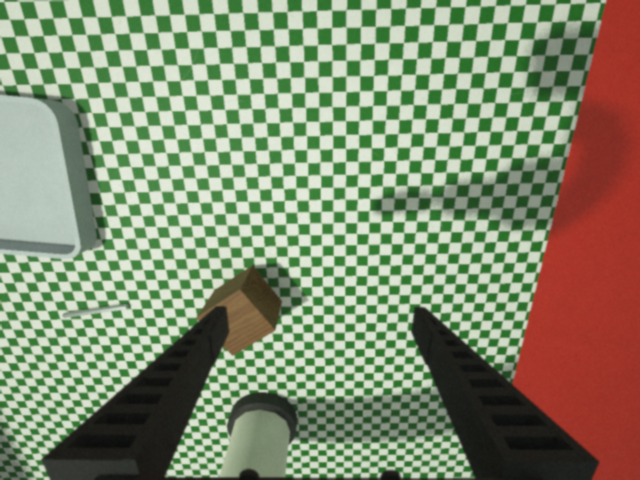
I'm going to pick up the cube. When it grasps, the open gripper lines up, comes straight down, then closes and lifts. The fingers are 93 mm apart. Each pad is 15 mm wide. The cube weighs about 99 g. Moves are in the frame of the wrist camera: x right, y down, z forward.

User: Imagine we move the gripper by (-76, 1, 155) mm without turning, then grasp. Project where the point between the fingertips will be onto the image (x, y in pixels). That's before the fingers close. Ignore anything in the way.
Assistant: (244, 280)

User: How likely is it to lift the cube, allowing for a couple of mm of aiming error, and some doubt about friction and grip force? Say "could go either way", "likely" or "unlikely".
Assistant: unlikely
